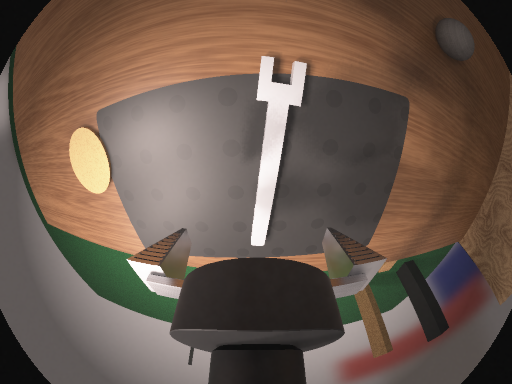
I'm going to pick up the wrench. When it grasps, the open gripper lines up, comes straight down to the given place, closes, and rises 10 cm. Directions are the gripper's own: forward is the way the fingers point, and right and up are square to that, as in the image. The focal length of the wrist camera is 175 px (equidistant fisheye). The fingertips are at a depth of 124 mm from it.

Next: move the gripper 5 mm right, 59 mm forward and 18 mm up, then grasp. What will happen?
It's held firmly, and lifts cleanly.

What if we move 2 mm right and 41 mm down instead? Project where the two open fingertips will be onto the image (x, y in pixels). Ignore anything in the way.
(202, 267) and (315, 266)

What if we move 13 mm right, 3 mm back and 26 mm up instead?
(196, 211) and (349, 209)

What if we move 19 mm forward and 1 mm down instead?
(195, 220) and (317, 220)

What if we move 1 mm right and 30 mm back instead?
(179, 268) and (338, 267)

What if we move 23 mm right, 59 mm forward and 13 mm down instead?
(229, 206) and (324, 205)

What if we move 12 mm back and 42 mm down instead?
(198, 278) and (315, 278)

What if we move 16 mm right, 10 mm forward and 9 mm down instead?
(213, 235) and (335, 233)

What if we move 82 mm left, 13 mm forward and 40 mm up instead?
(106, 184) and (211, 181)
